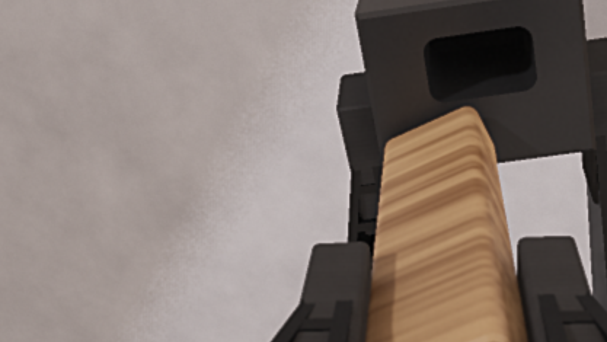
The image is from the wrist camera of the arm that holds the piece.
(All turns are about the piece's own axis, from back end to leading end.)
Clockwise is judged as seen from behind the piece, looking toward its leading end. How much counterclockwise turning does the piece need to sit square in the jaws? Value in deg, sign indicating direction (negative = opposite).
-23.8
